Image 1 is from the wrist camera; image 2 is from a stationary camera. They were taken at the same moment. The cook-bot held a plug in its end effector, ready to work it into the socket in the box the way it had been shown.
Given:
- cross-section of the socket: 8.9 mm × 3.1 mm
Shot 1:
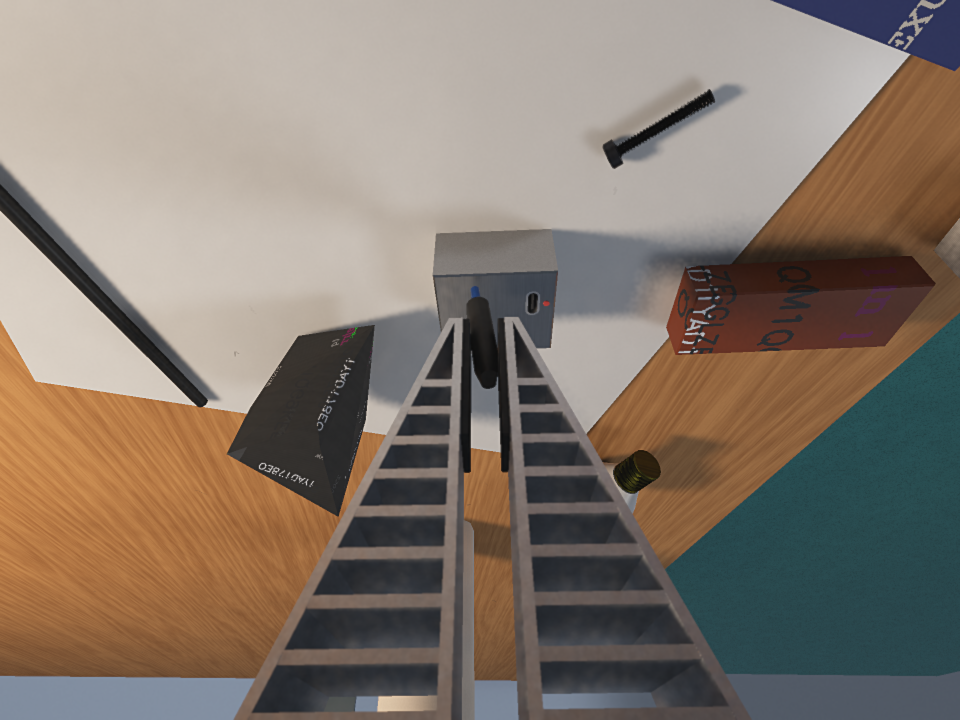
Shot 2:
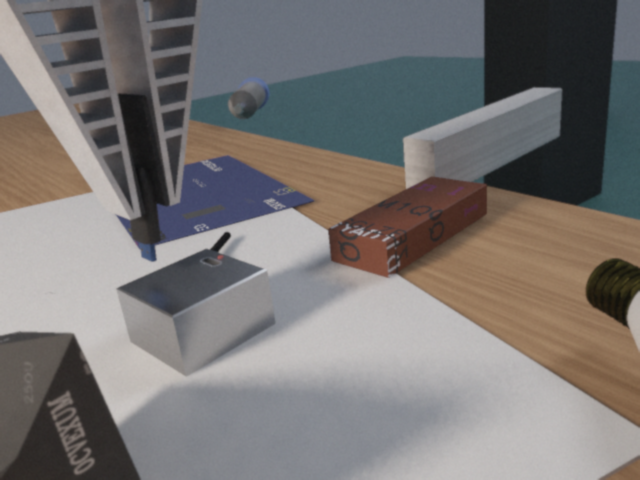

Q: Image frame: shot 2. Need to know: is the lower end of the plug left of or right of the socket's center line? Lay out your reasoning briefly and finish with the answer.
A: Tip at x=149, y=259, socket at x=211, y=261
Gap along the axis ≈ 6.2 mm
Pushed straight in, it lands at x=152, y=275
Its miss has a component of 59.5 px left
Scale that way ≈ 2.89 px/mm
Offset = 59.5 / 2.89 = 20.6 mm
Answer: Left
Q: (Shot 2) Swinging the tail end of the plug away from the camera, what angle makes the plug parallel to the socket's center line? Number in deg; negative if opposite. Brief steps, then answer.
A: If it were straight, the plug would be seen about 68° from end-on
It's seen about 71° from end-on
Its tail end leans 71 - 68 = 3° away from the camera, so its tip points towards the camera
Answer: -3
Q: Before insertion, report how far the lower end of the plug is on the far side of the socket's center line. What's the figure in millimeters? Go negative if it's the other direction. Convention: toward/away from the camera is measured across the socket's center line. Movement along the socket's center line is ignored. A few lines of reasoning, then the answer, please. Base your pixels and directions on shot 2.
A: Shot 2: tip at x=149, y=259, socket at x=211, y=261
Shot 1: tip at x=474, y=296, socket at x=532, y=303
Let g be the gap along the axis, d the offset away from shot 2's camera, and s the offset to the right in shot 2
s ≈ -20.6 mm
In shot 2 it looks 5.2 mm out along the axis: 0.92 g + 0.39 d + 0.02 s = 5.2
In shot 1 it looks -4.3 mm out along the axis: 0.69 g - 0.59 d + 0.42 s = -4.3
Solving: g = 6.2 mm, d = -0.2 mm
Answer: -0.2
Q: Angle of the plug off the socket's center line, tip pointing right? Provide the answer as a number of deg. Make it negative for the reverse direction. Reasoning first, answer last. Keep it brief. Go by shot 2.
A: Tip at x=149, y=259
30 mm back along its center line: x=138, y=174
If it were straight, that would be at x=129, y=176
The difference has a component of 9.4 px right
At about 3.15 px/mm, that's 9.4 / 3.15 = 3.0 mm
Its tail end leans asin(3.0 / 30) = 6° that way, so its tip points left
Answer: -6
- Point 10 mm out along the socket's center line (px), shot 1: x=535, y=325
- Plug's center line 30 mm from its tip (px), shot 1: x=487, y=372
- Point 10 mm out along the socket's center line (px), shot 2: x=206, y=236
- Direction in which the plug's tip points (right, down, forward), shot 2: [0.03, 0.95, 0.32]
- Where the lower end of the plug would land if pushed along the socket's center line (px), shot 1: x=474, y=282
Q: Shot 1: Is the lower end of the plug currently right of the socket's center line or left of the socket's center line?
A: Left
